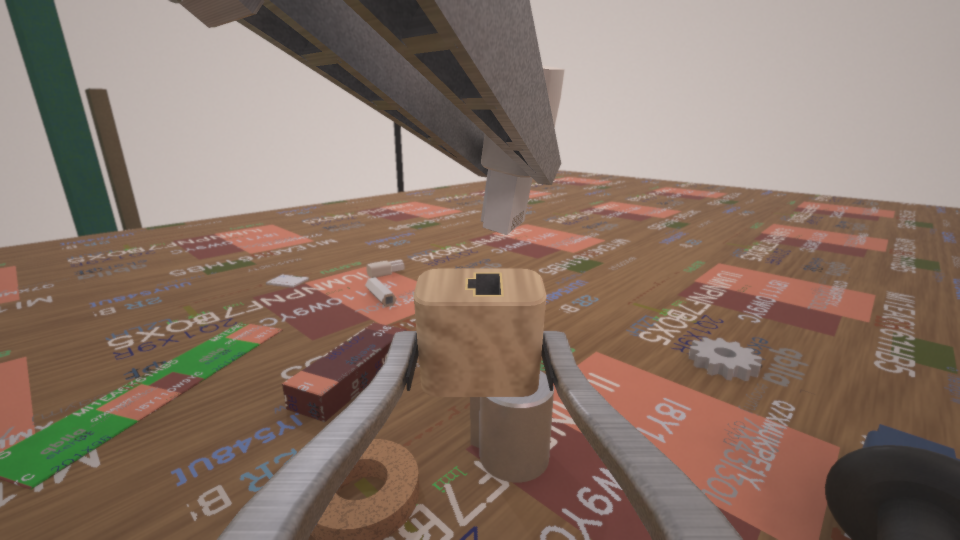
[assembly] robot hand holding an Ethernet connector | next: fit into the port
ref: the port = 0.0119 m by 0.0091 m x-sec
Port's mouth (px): x=488, y=283
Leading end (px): x=503, y=225
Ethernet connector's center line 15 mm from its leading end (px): x=513, y=167
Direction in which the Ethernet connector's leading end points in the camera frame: [-0.13, 0.87, 0.47]

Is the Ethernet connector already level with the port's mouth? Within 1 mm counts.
No
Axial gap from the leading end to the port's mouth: 18.5 mm
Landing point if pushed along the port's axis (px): x=502, y=287
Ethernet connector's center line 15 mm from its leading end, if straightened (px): x=505, y=166

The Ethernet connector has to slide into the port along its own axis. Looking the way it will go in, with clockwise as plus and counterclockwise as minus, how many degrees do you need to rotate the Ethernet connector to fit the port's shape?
-26°

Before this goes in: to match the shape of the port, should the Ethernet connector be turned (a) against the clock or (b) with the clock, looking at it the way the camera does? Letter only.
a

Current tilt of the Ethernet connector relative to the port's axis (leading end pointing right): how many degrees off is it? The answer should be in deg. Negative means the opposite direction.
-8

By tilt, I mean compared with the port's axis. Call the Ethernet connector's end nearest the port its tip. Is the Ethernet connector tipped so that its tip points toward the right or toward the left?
Its tip points toward the left.

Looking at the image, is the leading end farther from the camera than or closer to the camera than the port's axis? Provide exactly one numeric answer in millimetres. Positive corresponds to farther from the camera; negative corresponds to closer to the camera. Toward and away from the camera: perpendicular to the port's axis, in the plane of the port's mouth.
-1.8
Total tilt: 8 degrees
